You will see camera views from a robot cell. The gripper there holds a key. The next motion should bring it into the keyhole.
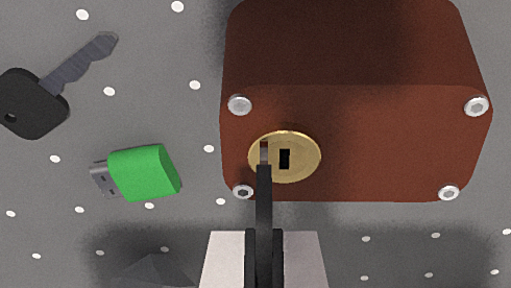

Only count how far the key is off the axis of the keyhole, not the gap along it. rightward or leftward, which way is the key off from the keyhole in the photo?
leftward
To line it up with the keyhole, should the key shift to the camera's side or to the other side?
the other side
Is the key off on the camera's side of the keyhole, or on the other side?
the camera's side
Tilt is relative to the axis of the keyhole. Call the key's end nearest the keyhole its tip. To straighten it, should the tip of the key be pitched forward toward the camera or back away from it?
The tip should be pitched forward toward the camera.
